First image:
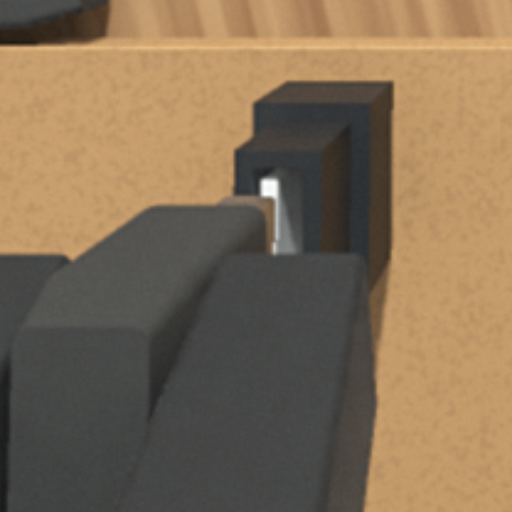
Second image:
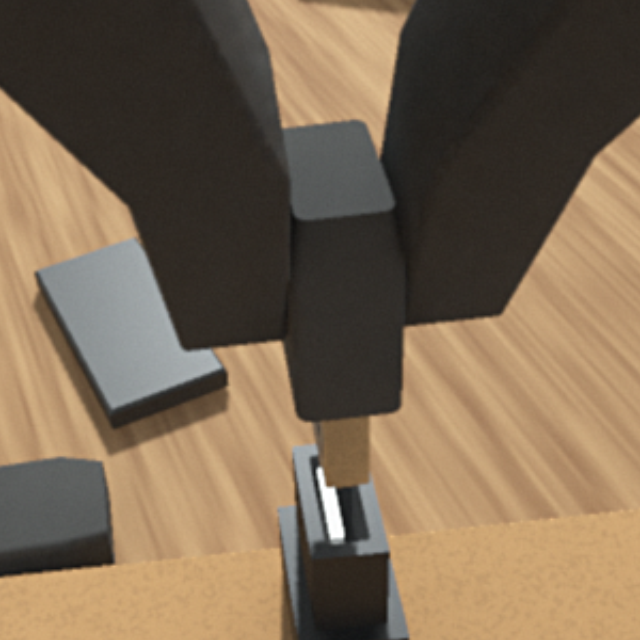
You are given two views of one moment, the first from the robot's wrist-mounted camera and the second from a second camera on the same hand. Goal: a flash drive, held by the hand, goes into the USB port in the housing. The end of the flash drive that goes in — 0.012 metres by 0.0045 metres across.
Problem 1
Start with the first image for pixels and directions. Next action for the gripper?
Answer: It's lined up and straight, so slide it straight in.
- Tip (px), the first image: [249, 266]
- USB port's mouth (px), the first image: [276, 235]
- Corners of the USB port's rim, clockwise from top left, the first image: [251, 168], [303, 168], [301, 303], [249, 303]
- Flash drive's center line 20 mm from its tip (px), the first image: [165, 355]
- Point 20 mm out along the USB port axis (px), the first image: [206, 310]
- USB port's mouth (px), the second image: [338, 496]
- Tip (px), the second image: [337, 443]
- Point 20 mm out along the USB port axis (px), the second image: [335, 364]
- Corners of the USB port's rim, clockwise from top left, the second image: [308, 455], [350, 451], [371, 540], [325, 544]
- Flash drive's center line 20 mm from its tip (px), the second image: [334, 296]
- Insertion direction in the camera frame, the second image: [0.11, 0.77, 0.63]
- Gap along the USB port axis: 8.7 mm
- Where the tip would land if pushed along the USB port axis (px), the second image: [338, 497]
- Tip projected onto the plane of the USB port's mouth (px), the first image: [276, 237]
